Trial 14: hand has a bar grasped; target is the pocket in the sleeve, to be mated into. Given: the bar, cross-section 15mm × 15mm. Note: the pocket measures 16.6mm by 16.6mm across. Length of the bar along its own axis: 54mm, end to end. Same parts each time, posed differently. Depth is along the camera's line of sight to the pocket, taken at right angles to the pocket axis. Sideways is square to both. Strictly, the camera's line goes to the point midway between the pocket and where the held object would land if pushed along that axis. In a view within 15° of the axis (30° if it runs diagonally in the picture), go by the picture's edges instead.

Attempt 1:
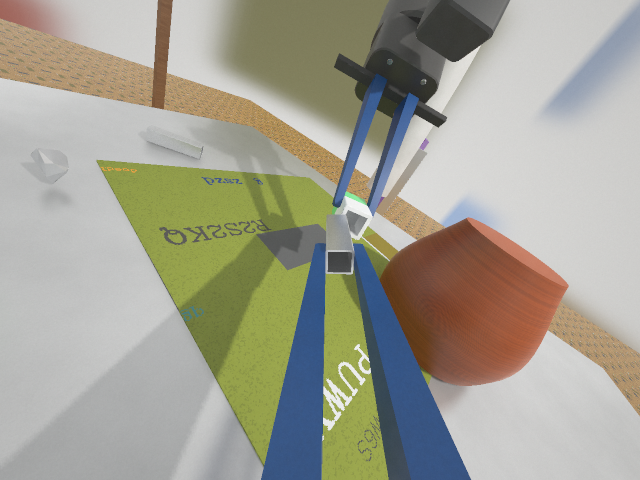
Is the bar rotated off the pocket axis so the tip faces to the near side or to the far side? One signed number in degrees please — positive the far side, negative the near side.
3
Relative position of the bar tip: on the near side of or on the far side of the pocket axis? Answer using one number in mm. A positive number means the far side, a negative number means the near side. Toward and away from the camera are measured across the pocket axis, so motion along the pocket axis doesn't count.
-3.2
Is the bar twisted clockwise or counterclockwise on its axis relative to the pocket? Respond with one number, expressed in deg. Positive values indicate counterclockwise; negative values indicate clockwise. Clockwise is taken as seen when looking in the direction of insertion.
25
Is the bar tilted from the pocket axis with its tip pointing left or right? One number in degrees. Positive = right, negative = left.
0
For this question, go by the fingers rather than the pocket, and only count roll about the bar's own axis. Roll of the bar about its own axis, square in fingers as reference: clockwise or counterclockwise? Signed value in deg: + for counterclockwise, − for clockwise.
0
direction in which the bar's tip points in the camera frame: [0.03, -0.44, 0.90]
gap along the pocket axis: 1.8 mm

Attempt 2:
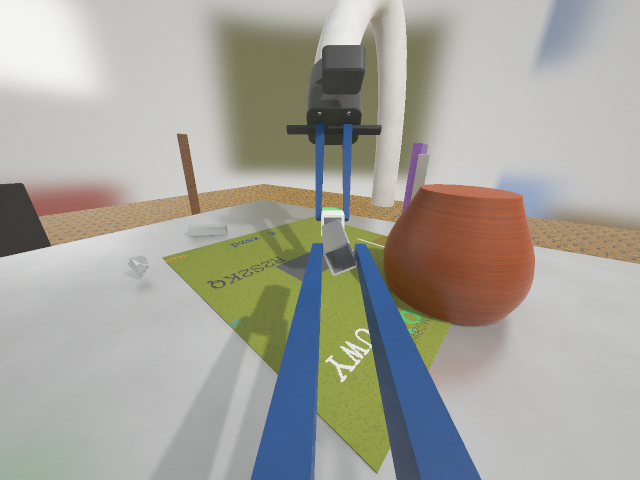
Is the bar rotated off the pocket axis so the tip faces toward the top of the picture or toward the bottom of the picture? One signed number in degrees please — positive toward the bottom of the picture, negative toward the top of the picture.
0
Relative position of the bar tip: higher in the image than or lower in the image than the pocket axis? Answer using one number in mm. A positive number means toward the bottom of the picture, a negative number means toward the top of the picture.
-8.4
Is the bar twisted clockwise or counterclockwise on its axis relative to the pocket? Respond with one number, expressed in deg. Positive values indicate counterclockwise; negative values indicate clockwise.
23
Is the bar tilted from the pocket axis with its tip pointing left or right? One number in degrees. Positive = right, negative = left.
-2
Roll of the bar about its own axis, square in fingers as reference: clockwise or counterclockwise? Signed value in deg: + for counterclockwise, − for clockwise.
23
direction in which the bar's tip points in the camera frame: [0.00, -0.31, 0.95]
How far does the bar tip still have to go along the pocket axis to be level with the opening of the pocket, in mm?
Hard to tell when looking along the axis: probably 35 to 58 mm. A look from the side would settle it.

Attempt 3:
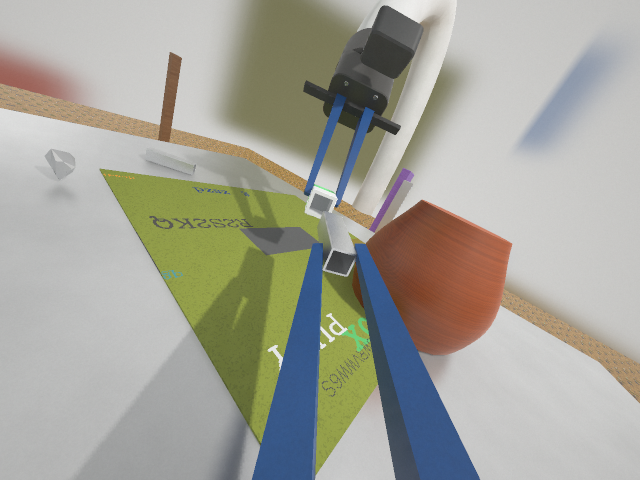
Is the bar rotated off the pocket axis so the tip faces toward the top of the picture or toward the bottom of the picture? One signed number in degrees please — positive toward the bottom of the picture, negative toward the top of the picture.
-8
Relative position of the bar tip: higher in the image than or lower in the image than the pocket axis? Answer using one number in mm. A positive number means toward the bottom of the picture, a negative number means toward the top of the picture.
6.7
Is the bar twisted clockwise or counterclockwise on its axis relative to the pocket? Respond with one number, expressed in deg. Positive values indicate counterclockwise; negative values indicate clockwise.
2
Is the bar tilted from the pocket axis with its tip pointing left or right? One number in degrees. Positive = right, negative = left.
-3
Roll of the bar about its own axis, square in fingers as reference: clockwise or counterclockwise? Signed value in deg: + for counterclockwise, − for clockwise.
-21
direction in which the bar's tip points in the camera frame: [-0.07, -0.47, 0.88]
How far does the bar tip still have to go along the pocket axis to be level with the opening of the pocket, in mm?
Hard to tell when looking along the axis: probably 18 to 38 mm. A look from the side would settle it.

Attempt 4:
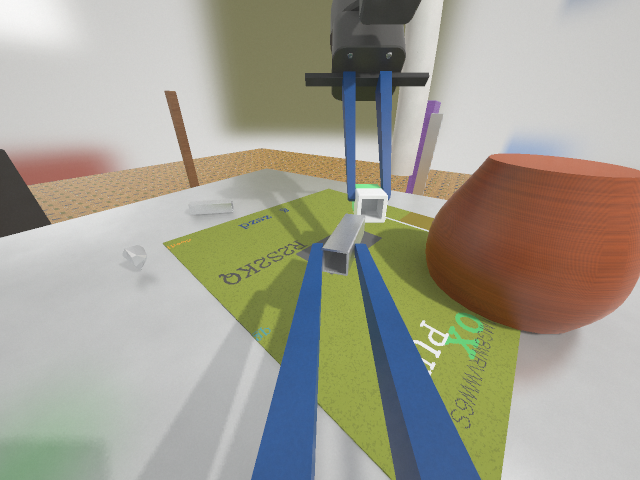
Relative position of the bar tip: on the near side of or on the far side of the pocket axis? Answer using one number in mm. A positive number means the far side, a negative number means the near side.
0.2
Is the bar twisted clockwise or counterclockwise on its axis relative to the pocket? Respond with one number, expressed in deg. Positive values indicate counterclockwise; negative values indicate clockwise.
0
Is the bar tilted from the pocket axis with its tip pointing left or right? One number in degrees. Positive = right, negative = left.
16
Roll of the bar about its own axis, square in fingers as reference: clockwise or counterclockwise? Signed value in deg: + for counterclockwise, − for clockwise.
0
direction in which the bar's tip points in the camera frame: [0.33, -0.43, 0.84]
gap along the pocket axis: 13.7 mm

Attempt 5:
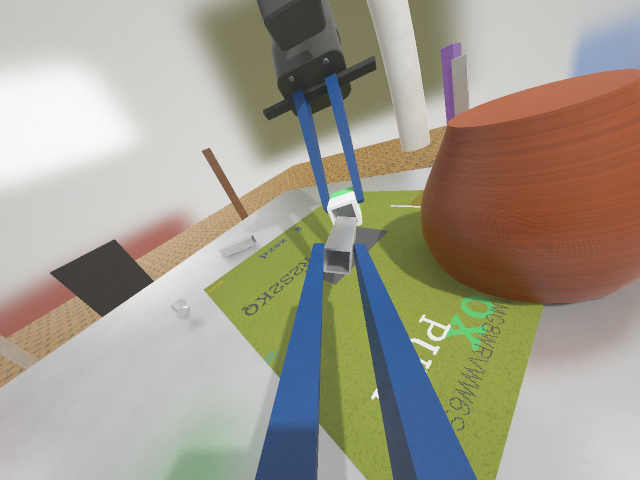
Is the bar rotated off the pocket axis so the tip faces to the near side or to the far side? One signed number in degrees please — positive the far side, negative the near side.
4
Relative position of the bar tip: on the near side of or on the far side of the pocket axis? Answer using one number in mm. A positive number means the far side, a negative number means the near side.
3.5
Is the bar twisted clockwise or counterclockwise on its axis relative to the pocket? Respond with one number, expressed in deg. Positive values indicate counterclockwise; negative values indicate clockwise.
-21
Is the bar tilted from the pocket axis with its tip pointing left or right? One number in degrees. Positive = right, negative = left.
4
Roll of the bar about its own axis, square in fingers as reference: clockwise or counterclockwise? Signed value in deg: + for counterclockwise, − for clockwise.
0
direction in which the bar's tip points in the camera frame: [0.19, -0.40, 0.90]
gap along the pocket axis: 11.1 mm

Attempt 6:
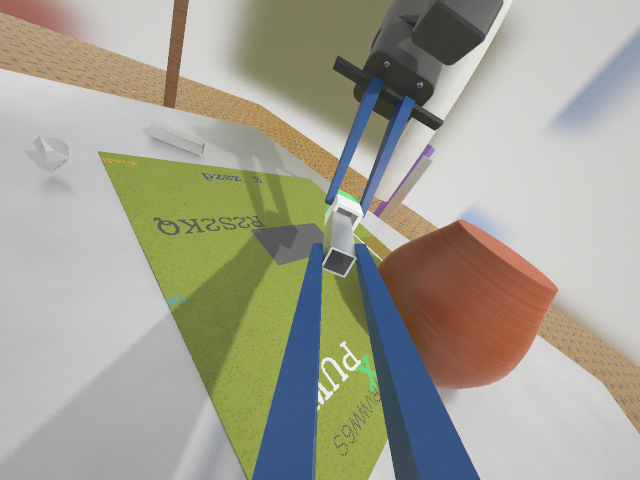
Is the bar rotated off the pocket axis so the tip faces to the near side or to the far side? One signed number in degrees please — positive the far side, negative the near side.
1
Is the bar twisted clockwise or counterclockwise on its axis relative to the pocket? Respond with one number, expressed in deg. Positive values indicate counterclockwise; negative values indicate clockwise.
2
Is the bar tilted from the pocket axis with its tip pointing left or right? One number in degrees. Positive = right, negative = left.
1
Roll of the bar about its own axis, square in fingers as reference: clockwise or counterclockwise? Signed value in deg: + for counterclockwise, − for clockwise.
-24
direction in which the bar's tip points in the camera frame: [0.06, -0.46, 0.89]
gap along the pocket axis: 4.1 mm

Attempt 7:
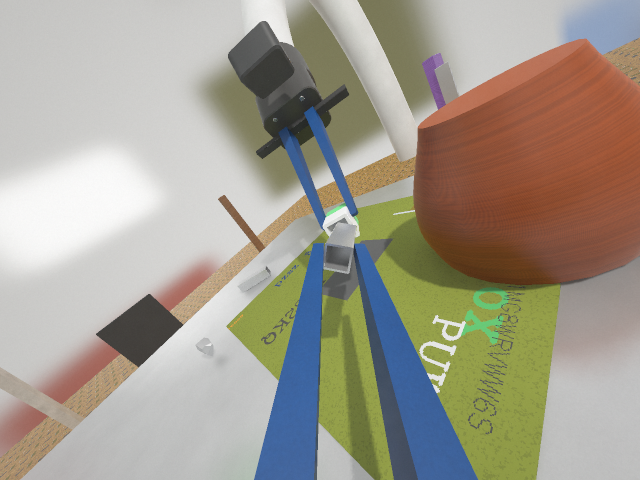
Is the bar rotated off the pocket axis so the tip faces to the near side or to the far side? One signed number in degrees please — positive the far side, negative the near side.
7
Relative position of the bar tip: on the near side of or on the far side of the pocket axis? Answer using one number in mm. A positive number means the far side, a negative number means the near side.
-2.7
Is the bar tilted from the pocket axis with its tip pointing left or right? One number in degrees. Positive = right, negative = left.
4
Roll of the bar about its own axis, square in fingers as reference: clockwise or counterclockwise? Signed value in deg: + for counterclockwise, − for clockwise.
-7
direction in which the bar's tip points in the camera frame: [0.19, -0.27, 0.94]
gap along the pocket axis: 11.8 mm

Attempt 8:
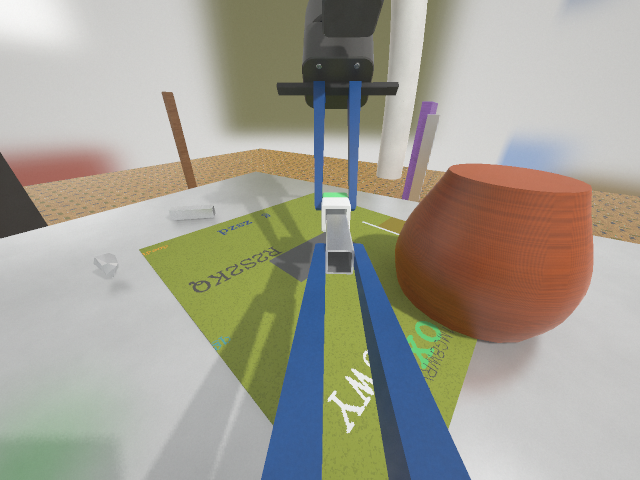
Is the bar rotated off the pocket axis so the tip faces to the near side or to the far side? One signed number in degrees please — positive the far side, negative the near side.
0
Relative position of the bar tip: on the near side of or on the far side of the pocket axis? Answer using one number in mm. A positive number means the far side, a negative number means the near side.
0.0
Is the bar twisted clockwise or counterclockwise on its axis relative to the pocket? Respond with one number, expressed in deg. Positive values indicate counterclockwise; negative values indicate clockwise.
0
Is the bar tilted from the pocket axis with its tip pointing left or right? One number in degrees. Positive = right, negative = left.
0
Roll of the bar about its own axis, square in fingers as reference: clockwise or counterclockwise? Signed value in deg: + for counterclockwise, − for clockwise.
0
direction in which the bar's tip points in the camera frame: [0.03, -0.44, 0.90]
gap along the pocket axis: 10.3 mm
